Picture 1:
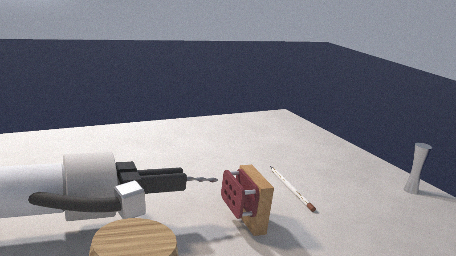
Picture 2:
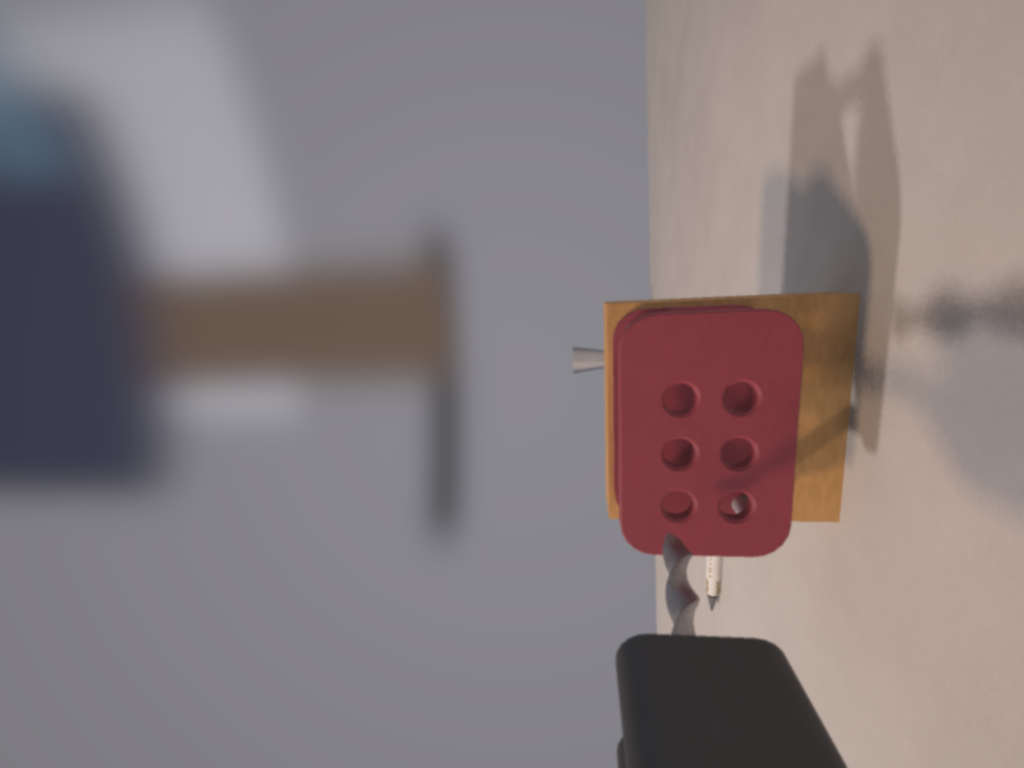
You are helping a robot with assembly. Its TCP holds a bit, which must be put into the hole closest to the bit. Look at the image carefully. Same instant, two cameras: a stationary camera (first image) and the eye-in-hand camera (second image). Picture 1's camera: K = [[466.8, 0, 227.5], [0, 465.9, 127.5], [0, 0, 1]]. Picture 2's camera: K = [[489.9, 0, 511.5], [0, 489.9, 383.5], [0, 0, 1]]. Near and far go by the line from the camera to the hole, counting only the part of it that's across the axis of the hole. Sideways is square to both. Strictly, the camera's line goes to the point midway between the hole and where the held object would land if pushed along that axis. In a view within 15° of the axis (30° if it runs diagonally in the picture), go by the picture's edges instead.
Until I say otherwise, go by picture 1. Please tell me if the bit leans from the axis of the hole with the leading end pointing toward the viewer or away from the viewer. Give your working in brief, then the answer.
If it were straight, the bit would be seen about 69° from end-on
It's seen about 65° from end-on
Its tail end leans 69 - 65 = 4° toward the viewer, so its leading end points away from the viewer
Answer: away

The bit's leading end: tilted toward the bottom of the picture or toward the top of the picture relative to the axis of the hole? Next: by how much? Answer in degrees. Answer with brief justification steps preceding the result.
Leading end at (217, 180)
30 mm back along its center line: (193, 179)
If it were straight, that would be at (193, 182)
The difference has a component of 2.9 px toward the top of the picture
At about 0.86 px/mm, that's 2.9 / 0.86 = 3.4 mm
Its tail end leans asin(3.4 / 30) = 7° that way, so its leading end points toward the bottom of the picture
Answer: 7° down

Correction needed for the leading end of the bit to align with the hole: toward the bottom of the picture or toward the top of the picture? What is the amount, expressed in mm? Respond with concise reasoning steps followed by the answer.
Leading end at (217, 180), hole at (226, 182)
Gap along the axis ≈ 11.0 mm
Pushed straight in, it lands at (225, 179)
Its miss has a component of 3.3 px toward the top of the picture
Scale that way ≈ 0.84 px/mm
Offset = 3.3 / 0.84 = 3.9 mm
Answer: 3.9 mm down

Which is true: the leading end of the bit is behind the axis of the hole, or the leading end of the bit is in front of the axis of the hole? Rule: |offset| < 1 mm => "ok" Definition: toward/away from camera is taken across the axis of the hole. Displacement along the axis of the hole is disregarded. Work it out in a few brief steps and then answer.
Picture 1: leading end at (217, 180), hole at (226, 182)
Picture 2: leading end at (676, 543), hole at (678, 506)
Let g be the gap along the axis, d the offset away from picture 1's camera, and s the offset downward in picture 1
s ≈ -4.0 mm
In picture 1 it looks 10.9 mm out along the axis: 0.93 g + 0.37 d = 10.9
In picture 2 it looks 7.1 mm out along the axis: 0.46 g + 0.88 d - 0.09 s = 7.1
Solving: g = 11.0 mm, d = 1.9 mm
Answer: behind

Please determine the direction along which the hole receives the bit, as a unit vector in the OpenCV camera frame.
[0.92, -0.03, 0.38]

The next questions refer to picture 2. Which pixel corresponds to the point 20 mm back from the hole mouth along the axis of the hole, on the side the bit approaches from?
(699, 551)

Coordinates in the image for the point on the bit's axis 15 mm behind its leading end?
(680, 584)

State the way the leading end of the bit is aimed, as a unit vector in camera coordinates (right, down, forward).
[0.26, -0.20, 0.94]

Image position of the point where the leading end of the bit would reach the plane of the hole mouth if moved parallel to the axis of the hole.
(667, 519)
